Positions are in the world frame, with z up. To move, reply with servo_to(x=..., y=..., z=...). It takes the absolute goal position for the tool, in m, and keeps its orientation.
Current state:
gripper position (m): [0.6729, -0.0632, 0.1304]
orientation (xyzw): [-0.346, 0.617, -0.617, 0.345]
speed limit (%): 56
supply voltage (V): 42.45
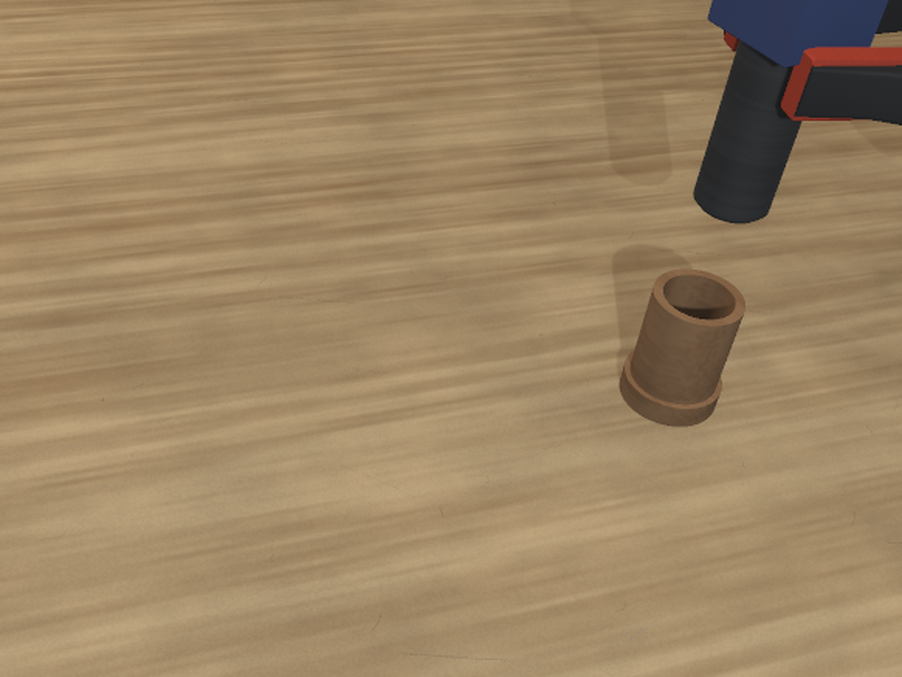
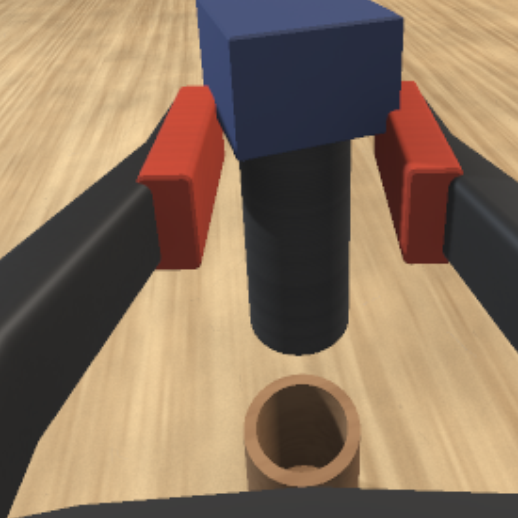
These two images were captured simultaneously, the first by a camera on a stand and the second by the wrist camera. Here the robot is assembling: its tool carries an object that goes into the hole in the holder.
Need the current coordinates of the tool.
[0.6729, -0.0632, 0.1304]
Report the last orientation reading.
[-0.346, 0.617, -0.617, 0.345]
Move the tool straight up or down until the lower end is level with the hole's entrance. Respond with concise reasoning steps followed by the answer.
Now at [0.6729, -0.0632, 0.1304]
Move by [0.0000, 0.0000, -0.0356]
x: 0.6729 + 0.0000 = 0.6729
y: -0.0632 + 0.0000 = -0.0632
z: 0.1304 - 0.0356 = 0.0948
Answer: servo_to(x=0.6729, y=-0.0632, z=0.0948)
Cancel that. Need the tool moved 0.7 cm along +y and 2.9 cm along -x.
servo_to(x=0.6439, y=-0.0562, z=0.1304)
